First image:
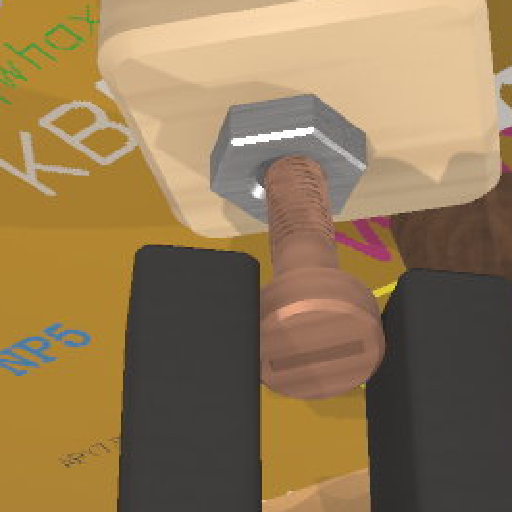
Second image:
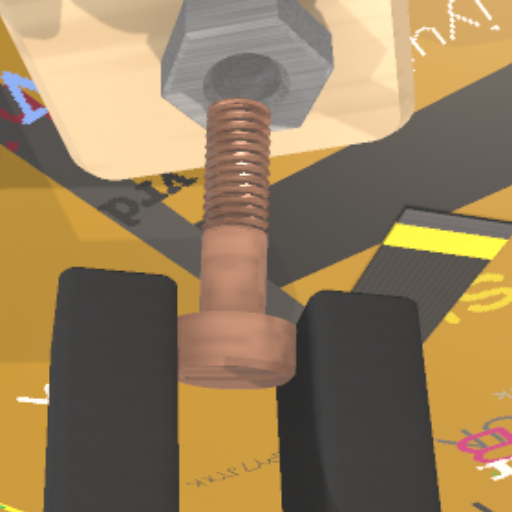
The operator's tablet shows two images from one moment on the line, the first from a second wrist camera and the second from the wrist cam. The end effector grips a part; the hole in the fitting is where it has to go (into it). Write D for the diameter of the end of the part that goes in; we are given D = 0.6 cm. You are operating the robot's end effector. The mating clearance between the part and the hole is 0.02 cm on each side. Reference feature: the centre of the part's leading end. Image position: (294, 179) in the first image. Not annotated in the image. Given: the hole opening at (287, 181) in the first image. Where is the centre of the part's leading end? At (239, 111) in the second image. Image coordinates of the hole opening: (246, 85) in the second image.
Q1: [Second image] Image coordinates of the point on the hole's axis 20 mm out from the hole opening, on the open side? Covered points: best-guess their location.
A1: (254, 274)

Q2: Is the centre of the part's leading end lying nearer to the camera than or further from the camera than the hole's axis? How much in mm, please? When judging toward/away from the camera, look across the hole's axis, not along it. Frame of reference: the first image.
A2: Nearer, 1.9 mm

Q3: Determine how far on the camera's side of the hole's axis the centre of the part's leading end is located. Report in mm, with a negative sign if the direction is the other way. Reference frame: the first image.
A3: 1.9

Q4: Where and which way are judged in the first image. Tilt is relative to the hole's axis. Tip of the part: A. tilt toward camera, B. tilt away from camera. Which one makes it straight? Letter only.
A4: A

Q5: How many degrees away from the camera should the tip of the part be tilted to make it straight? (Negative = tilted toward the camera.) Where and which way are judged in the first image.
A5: -17°

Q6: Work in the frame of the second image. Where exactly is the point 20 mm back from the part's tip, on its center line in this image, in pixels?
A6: (231, 327)

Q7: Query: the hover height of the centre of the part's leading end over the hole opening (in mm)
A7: 1.2 mm

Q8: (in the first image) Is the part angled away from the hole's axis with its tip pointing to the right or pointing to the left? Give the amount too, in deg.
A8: Left, 3°

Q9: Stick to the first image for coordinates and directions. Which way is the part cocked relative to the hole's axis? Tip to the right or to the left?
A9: Left

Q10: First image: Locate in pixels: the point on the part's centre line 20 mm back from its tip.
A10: (312, 319)

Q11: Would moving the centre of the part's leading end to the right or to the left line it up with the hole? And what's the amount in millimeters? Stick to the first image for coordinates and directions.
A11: Left, 0.7 mm

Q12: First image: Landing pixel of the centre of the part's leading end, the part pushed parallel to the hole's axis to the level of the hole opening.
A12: (294, 169)

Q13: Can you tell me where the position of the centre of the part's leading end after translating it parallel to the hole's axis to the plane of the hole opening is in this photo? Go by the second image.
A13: (238, 100)

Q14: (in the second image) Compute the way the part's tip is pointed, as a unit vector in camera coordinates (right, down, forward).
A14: [0.03, -0.99, 0.13]

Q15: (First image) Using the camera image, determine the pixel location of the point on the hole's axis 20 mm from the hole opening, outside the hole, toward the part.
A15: (291, 361)

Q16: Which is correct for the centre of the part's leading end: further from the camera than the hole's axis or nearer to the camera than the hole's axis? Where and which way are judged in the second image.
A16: Further

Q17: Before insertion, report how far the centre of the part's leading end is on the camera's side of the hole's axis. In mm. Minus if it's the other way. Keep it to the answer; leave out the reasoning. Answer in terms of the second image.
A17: -1.8

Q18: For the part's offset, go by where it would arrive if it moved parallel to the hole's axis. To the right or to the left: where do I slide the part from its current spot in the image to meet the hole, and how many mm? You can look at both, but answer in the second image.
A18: To the right, 0.7 mm

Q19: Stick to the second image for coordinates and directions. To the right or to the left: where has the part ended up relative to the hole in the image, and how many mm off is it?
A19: To the left, 0.7 mm
